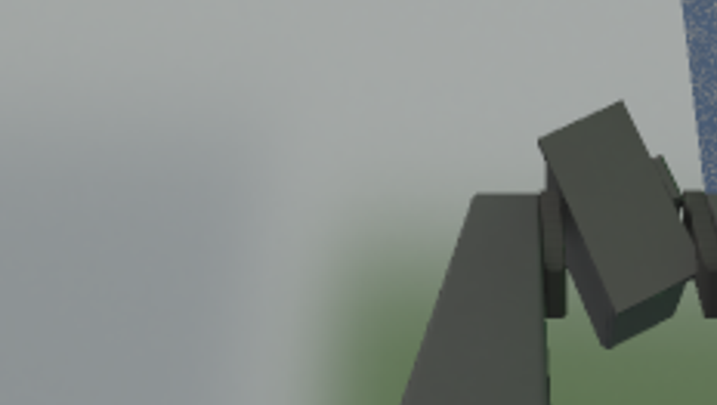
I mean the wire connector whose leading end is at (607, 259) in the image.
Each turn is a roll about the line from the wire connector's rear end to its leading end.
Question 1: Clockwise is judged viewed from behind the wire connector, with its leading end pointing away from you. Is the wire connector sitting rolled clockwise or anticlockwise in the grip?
Anticlockwise
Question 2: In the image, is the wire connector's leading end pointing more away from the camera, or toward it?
Away
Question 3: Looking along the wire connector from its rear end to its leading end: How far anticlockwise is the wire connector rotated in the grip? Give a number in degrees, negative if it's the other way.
24
